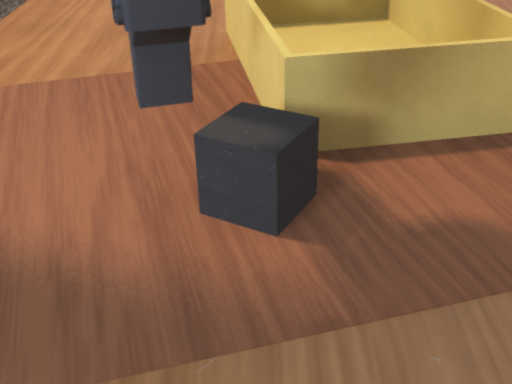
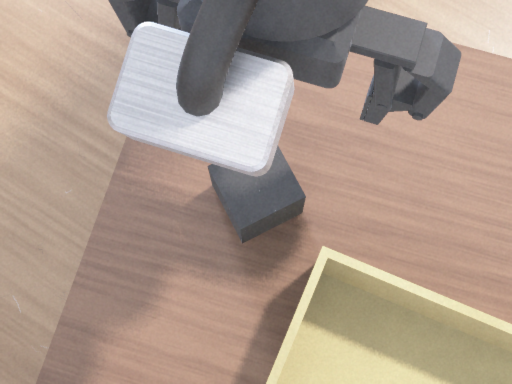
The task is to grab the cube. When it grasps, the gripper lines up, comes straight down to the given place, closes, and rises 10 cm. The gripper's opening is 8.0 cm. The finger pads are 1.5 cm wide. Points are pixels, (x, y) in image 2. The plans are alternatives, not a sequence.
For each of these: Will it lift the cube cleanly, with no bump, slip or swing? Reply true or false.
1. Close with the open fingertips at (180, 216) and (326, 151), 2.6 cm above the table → true
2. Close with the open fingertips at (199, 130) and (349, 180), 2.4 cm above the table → false
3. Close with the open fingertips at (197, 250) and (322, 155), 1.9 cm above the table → true
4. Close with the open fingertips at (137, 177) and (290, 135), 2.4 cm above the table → false
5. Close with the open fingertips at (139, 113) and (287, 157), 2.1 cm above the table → false
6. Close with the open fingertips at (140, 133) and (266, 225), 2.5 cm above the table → false
